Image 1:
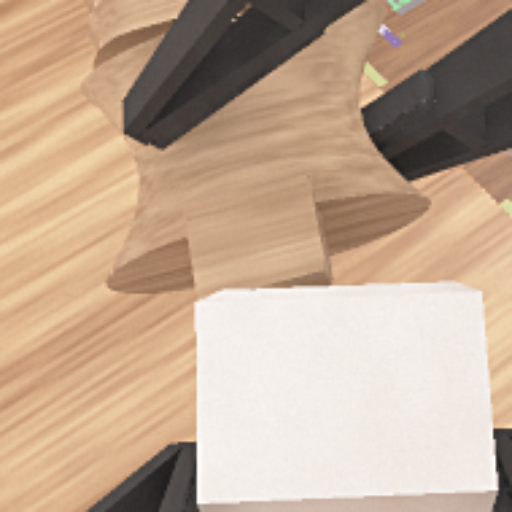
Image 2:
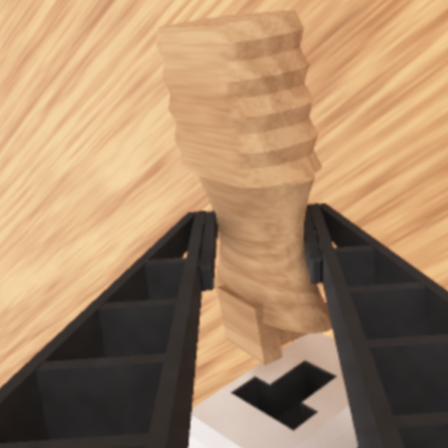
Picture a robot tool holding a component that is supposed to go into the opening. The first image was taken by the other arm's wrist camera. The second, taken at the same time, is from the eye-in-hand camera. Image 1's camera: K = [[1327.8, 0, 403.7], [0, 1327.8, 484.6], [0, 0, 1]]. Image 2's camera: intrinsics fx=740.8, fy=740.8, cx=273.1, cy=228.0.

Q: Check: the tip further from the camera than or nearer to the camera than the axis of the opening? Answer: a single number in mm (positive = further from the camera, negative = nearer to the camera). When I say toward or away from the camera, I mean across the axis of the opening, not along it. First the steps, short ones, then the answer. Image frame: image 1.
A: Image 1: tip at (279, 312), opening at (337, 359)
Image 2: tip at (275, 340), opening at (291, 388)
Let g be the gap along the axis, d the offset away from image 1's camera, and s the offset to the right in image 1
s ≈ -5.7 mm
In image 1 it looks 5.0 mm out along the axis: 0.92 g - 0.4 d - 0.01 s = 5.0
In image 2 it looks 8.8 mm out along the axis: 0.79 g + 0.44 d - 0.43 s = 8.8
Solving: g = 6.5 mm, d = 2.7 mm
Answer: +2.7
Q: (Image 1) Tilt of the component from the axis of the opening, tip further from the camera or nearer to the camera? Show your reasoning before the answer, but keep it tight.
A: Tip at (279, 312)
20 mm back along its center line: (249, 148)
If it were straight, that would be at (274, 142)
The difference has a component of 3.7 px further from the camera
At about 5.16 px/mm, that's 3.7 / 5.16 = 0.7 mm
Its rear end leans asin(0.7 / 20) = 2° that way, so its tip points nearer to the camera
Answer: nearer
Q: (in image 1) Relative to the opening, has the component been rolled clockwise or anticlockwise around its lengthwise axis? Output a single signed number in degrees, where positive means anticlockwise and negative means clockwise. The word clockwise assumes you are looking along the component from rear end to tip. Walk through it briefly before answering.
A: Across its tip, its midline runs from (220, 327) to (337, 297)
Matched to the opening, that would run from (218, 322) to (339, 303)
So it's rolled about 11° clockwise
Answer: -11
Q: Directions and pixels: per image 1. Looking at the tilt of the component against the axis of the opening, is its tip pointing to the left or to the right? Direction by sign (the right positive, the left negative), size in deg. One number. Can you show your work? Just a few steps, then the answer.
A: Tip at (279, 312)
20 mm back along its center line: (249, 148)
If it were straight, that would be at (274, 142)
The difference has a component of 25.0 px to the left
At about 9.36 px/mm, that's 25.0 / 9.36 = 2.7 mm
Its rear end leans asin(2.7 / 20) = 8° that way, so its tip points to the right
Answer: +8
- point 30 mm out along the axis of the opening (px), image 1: (326, 99)
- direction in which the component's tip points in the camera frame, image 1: [0.19, 0.93, -0.33]
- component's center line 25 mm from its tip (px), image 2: (254, 210)
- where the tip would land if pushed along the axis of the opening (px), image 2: (278, 369)
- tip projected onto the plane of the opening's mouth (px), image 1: (280, 371)
